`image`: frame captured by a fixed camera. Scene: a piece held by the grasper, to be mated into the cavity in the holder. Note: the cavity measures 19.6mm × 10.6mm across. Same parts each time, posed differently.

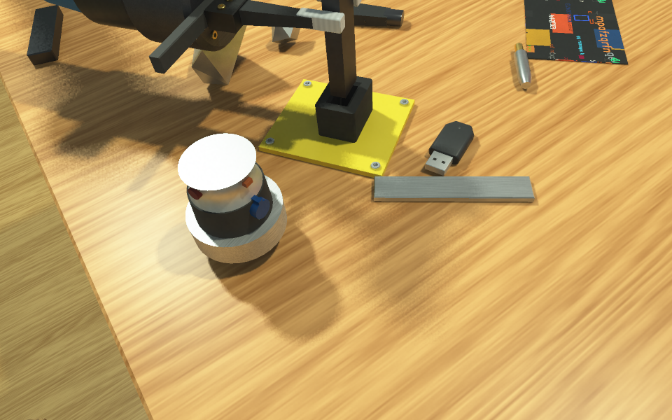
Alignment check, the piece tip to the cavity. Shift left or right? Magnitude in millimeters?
0.0 mm
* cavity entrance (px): (344, 92)
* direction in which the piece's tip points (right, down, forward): [0.07, 0.62, 0.78]

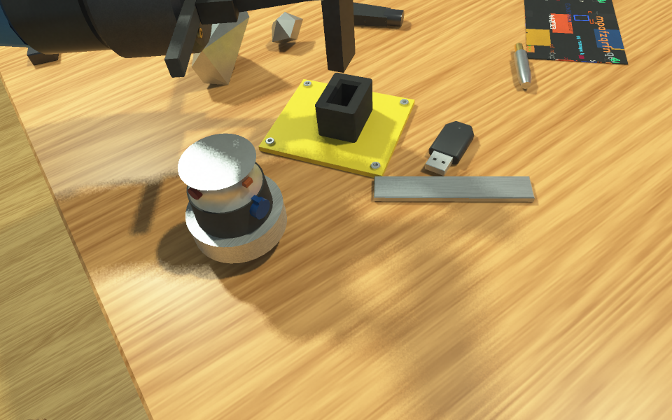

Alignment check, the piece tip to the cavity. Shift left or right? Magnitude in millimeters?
right, 0.1 mm
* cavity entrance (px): (344, 92)
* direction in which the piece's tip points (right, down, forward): [0.07, 0.62, 0.78]

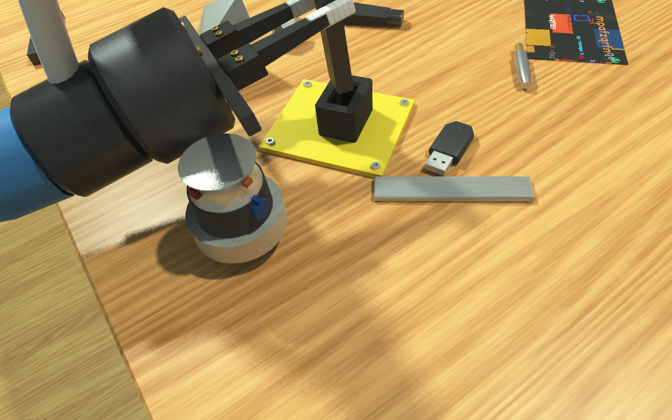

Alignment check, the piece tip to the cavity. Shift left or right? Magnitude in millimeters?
right, 1.2 mm
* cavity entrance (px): (344, 92)
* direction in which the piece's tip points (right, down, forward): [0.15, 0.63, 0.76]

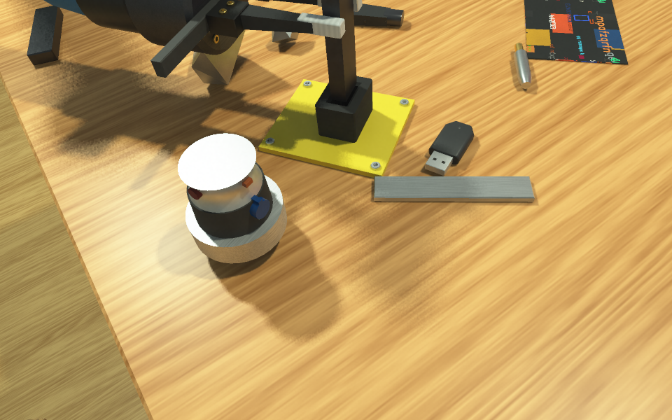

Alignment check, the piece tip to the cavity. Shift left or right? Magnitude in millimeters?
0.0 mm
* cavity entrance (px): (344, 92)
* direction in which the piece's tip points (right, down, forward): [0.07, 0.62, 0.78]

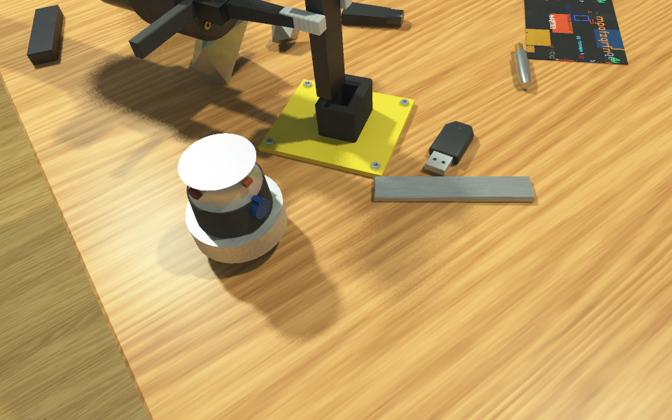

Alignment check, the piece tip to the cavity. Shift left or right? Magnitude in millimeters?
right, 7.3 mm
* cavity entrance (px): (344, 92)
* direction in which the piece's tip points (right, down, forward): [0.07, 0.62, 0.78]

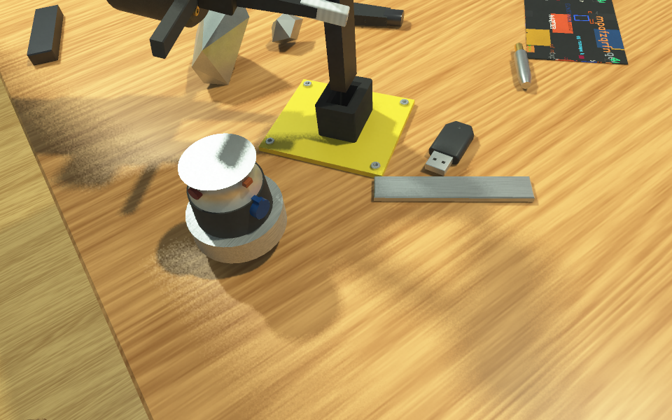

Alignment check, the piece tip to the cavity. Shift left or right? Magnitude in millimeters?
left, 0.3 mm
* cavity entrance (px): (344, 92)
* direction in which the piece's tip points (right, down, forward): [0.07, 0.62, 0.78]

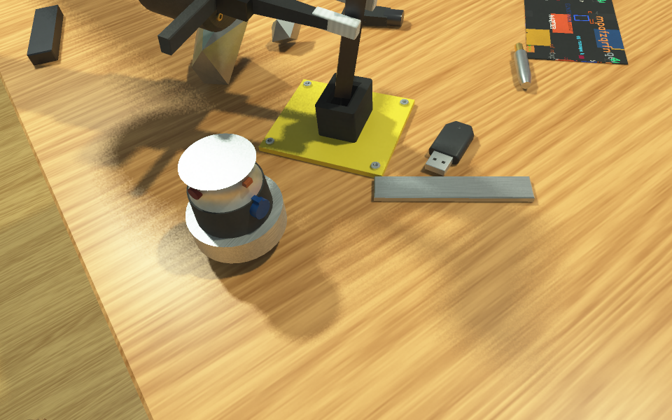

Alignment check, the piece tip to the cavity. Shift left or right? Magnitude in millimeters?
right, 0.5 mm
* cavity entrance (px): (344, 92)
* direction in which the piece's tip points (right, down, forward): [-0.10, 0.57, 0.81]

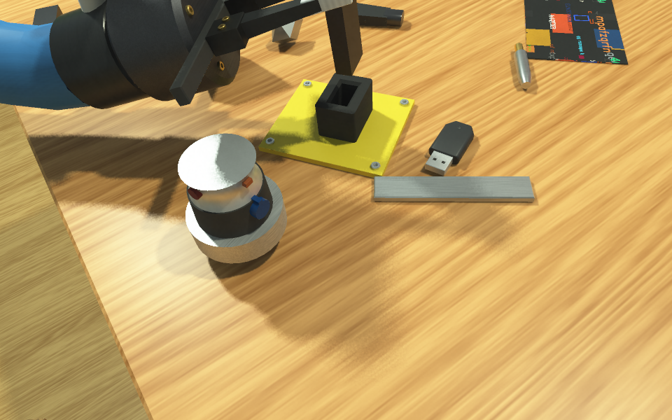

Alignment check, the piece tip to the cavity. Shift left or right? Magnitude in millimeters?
left, 4.3 mm
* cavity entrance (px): (344, 92)
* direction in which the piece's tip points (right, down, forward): [0.14, 0.55, 0.83]
